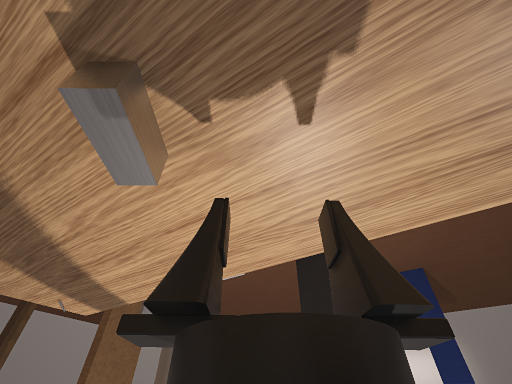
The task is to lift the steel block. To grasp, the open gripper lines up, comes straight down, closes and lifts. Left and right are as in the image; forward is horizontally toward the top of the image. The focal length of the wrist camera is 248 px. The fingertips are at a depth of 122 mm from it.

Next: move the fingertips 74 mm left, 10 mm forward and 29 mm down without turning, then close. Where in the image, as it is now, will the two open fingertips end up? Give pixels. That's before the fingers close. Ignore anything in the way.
(94, 153) and (178, 155)

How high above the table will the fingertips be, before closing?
13 mm

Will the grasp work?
Yes.

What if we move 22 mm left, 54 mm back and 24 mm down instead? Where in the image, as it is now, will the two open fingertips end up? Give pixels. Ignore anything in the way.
(207, 226) and (270, 228)

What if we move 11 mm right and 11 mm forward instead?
(251, 192) and (349, 194)

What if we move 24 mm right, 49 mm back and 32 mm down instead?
(271, 214) and (334, 216)

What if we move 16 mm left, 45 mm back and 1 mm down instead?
(210, 250) and (281, 251)

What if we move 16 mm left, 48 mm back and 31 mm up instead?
(204, 306) and (285, 307)

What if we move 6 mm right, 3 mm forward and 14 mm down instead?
(244, 184) and (330, 186)

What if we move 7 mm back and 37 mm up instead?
(224, 289) and (332, 290)

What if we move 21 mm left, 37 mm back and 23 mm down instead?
(205, 214) and (272, 216)
